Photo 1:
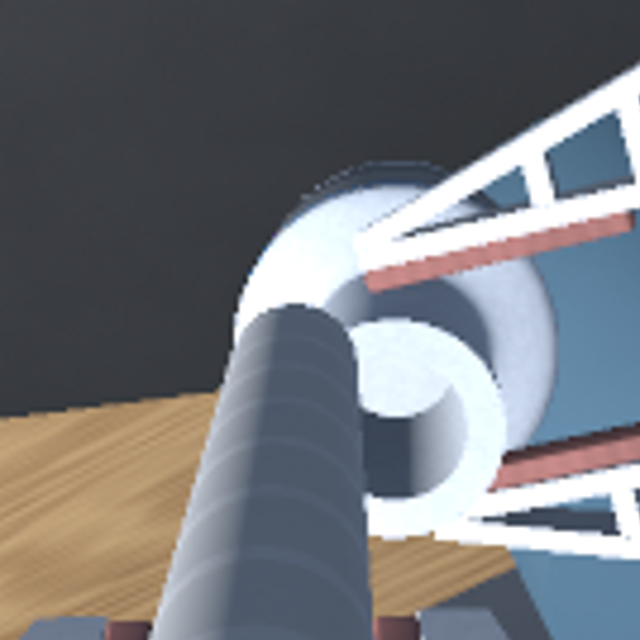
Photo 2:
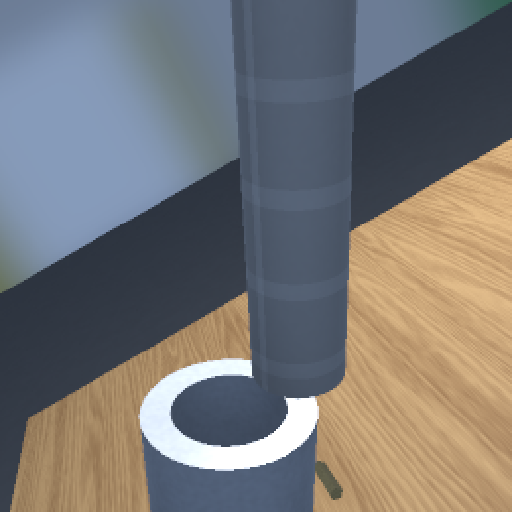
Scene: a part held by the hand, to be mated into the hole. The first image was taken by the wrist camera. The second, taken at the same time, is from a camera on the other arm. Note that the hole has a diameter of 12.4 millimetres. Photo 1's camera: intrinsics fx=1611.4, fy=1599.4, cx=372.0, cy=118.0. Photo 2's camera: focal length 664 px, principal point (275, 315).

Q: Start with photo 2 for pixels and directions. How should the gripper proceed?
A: Tilt the part's rear end 2 degrees right, pivoting on its tip. Move the part 8 mm left and 7 mm towards the camera. Then guide it straight in.
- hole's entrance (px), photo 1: (395, 429)
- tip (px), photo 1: (294, 365)
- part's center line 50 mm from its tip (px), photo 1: (270, 578)
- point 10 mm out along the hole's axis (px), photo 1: (394, 460)
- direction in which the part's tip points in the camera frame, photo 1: [-0.02, -0.08, 1.00]
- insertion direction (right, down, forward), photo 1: [0.02, -0.05, 1.00]
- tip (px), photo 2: (298, 369)
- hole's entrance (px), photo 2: (229, 408)
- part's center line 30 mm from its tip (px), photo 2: (295, 103)
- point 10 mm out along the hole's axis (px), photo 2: (226, 327)
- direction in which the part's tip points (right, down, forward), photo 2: [0.03, 0.85, 0.52]
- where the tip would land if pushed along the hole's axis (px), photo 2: (298, 372)
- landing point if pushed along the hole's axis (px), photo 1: (294, 364)
